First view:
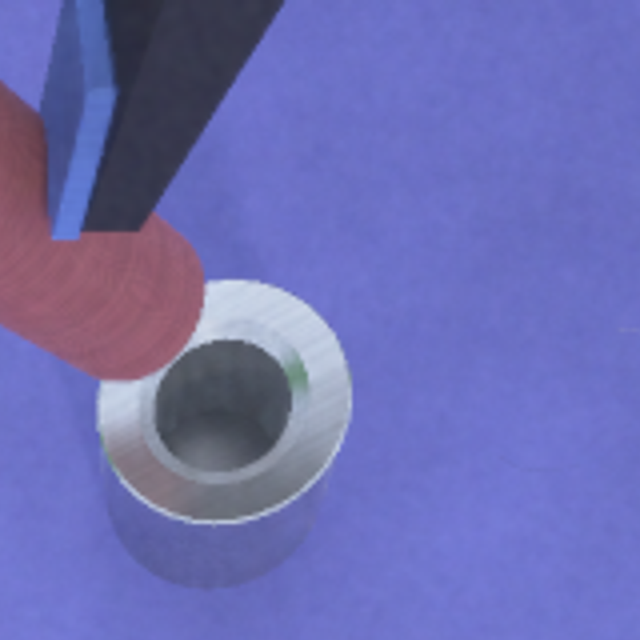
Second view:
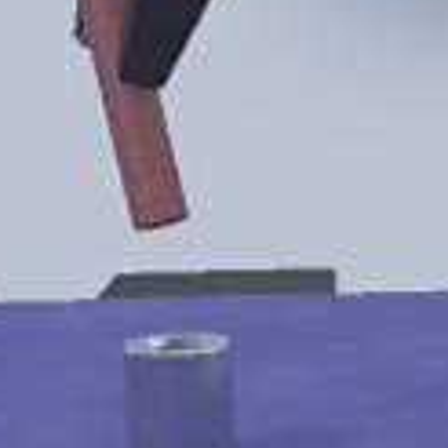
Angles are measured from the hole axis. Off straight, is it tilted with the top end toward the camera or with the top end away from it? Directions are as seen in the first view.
Top toward
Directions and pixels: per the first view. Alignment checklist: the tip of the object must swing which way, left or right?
left
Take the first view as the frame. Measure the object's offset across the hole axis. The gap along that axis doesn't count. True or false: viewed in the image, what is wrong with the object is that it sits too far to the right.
False
